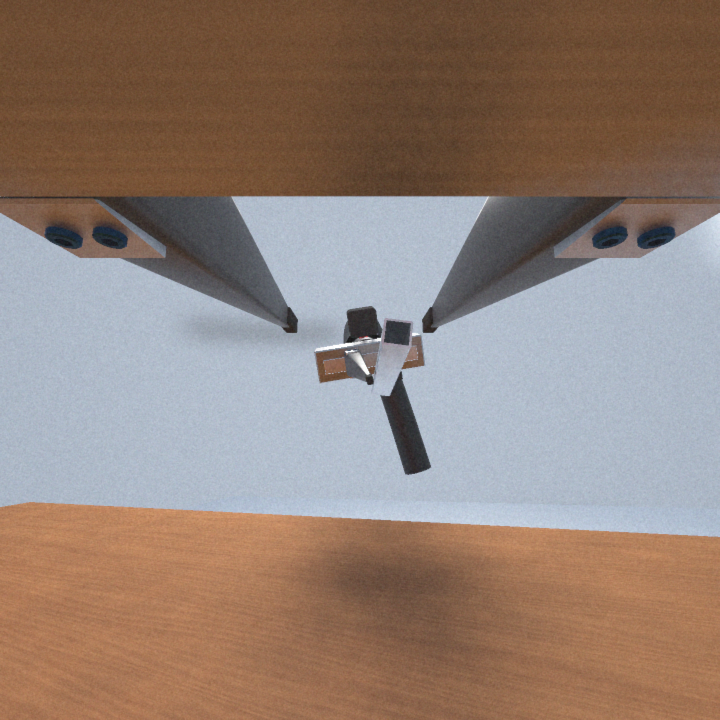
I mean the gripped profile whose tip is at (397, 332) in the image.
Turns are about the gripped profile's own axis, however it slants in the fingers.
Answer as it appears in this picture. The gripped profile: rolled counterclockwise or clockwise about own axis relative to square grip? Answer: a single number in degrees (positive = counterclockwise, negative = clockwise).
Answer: -17
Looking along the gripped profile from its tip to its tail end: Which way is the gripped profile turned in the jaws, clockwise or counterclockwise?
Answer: clockwise
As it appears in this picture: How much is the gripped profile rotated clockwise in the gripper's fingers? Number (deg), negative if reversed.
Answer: 17
